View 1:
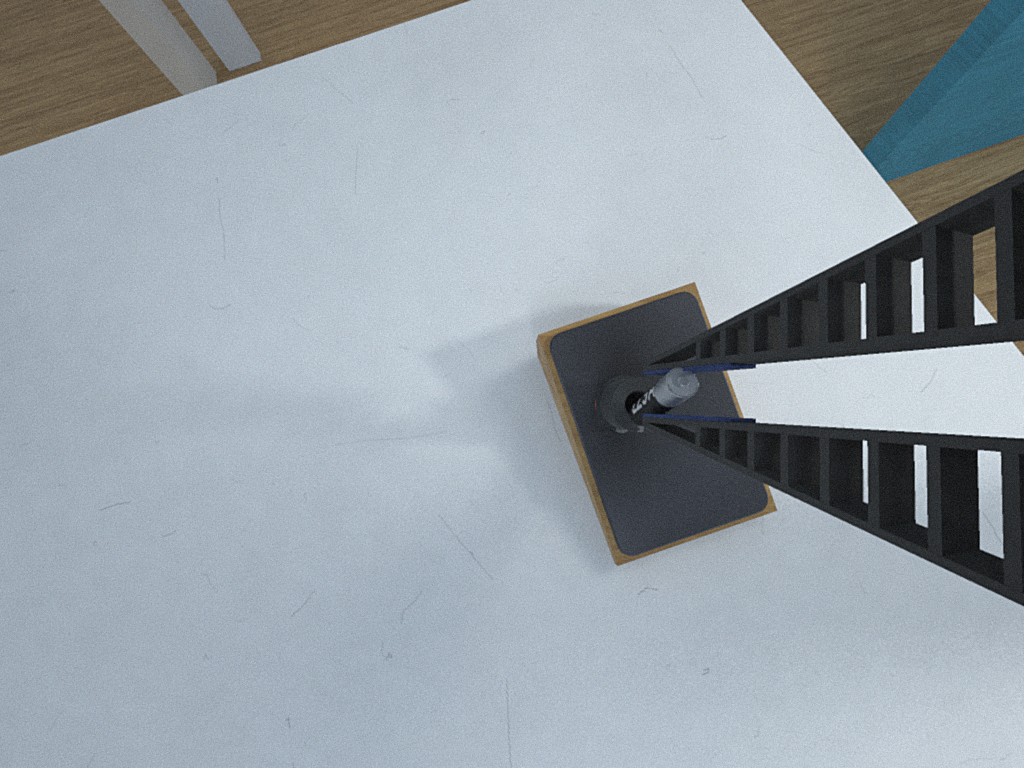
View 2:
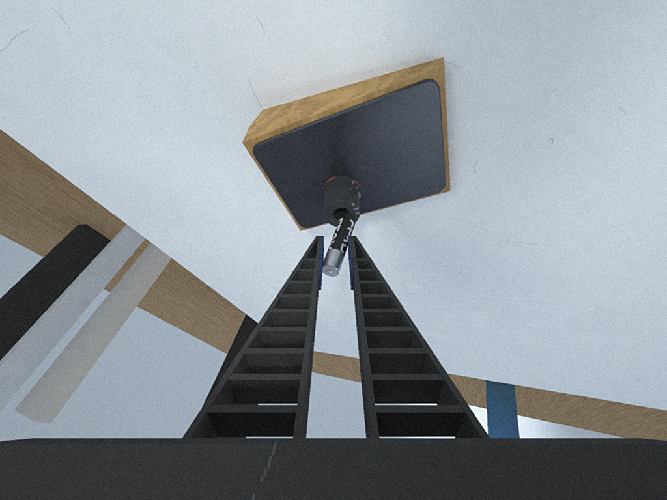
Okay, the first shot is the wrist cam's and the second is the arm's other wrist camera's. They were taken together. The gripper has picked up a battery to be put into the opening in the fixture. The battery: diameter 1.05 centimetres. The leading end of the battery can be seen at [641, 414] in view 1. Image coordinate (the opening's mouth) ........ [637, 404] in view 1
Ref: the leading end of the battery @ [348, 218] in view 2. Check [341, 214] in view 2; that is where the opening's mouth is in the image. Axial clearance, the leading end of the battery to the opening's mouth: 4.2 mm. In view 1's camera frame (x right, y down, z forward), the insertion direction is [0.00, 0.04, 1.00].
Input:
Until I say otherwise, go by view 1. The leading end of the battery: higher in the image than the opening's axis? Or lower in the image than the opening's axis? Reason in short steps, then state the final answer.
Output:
Tip at [641, 414], opening at [637, 404]
Gap along the axis ≈ 4.2 mm
Pushed straight in, it lands at [638, 414]
Its miss has a component of 9.7 px down in the image
Scale that way ≈ 2.31 px/mm
Offset = 9.7 / 2.31 = 4.2 mm
Answer: Lower

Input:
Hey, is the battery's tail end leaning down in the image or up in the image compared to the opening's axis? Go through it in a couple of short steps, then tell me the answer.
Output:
Tip at [641, 414]
30 mm back along its center line: [667, 394]
If it were straight, that would be at [667, 416]
The difference has a component of 22.3 px up in the image
At about 2.83 px/mm, that's 22.3 / 2.83 = 7.9 mm
Its tail end leans asin(7.9 / 30) = 15° that way, so its tip points down in the image
Answer: Up
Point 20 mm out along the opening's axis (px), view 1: [653, 404]
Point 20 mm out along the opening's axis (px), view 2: [342, 236]
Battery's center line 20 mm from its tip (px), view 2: [340, 240]
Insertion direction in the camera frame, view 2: [0.00, -0.76, 0.65]
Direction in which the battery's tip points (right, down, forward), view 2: [0.26, -0.73, 0.63]
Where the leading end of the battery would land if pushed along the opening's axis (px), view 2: [348, 214]
